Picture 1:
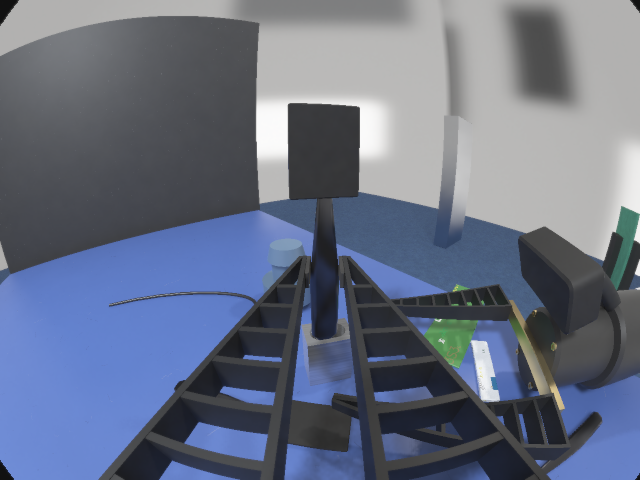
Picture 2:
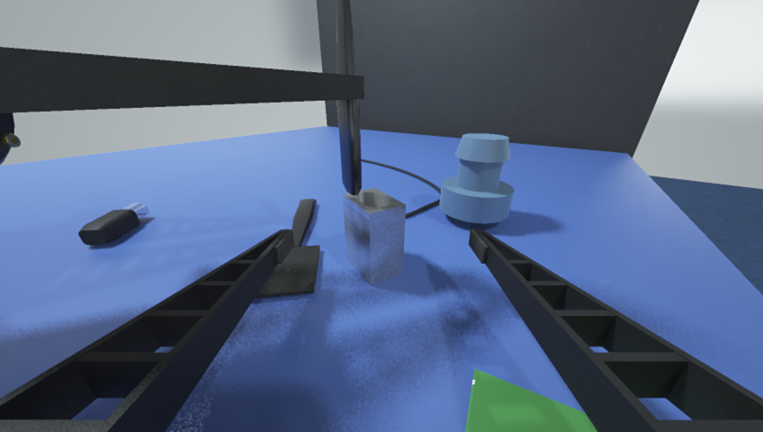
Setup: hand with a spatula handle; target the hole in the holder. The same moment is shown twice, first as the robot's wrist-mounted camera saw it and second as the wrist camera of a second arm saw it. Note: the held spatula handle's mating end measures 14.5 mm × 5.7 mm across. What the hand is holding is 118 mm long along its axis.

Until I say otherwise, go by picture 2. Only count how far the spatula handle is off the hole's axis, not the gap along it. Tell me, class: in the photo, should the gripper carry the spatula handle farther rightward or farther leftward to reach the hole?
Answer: It should carry it farther rightward.
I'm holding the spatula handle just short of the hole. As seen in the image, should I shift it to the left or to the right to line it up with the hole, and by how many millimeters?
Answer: To the right, 9.8 mm
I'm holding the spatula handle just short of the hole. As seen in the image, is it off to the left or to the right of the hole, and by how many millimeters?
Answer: To the left, 9.8 mm
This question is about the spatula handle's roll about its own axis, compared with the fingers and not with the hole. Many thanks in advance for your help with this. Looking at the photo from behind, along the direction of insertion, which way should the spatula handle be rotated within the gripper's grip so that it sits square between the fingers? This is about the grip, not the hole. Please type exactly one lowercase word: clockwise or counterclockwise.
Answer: clockwise
